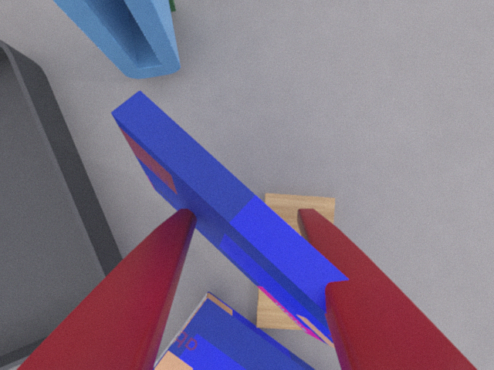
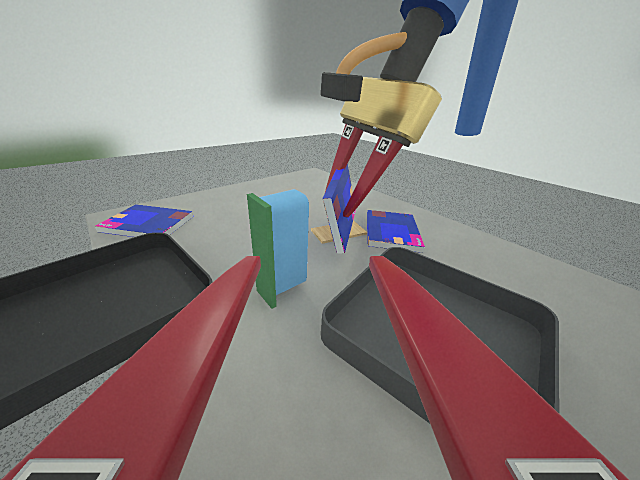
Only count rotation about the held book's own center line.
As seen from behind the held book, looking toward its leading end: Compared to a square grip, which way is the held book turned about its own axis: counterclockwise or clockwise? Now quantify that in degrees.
clockwise, 10.8°
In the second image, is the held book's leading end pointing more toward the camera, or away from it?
toward
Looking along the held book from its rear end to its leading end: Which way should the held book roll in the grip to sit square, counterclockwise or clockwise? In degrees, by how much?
counterclockwise, 10.8°
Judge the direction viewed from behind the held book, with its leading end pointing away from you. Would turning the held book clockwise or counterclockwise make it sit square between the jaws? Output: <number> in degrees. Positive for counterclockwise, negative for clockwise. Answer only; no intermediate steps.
10.8
